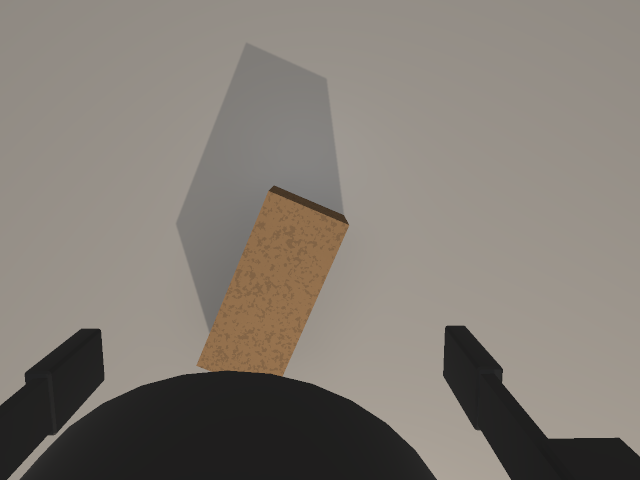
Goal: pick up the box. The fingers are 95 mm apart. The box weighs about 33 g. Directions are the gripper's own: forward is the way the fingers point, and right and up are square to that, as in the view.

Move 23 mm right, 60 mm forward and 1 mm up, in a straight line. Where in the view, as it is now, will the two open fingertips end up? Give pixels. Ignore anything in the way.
(222, 293) and (463, 291)

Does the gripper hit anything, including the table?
No.

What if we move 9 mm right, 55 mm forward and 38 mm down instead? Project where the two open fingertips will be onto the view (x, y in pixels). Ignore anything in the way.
(187, 392) and (426, 389)

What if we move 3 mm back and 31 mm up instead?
(90, 246) and (450, 244)

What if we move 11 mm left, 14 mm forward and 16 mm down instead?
(88, 385) and (394, 382)

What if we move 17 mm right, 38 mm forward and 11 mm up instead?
(193, 282) and (465, 280)

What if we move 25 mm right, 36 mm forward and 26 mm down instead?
(217, 383) and (484, 381)

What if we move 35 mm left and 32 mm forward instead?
(34, 317) and (316, 315)
